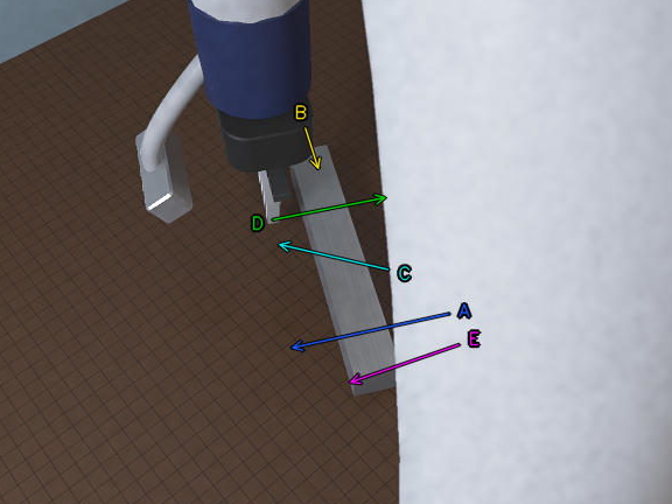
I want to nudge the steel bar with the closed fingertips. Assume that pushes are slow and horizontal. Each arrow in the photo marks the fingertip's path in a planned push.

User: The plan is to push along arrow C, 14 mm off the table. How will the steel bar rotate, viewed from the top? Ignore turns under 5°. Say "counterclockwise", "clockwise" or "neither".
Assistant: neither
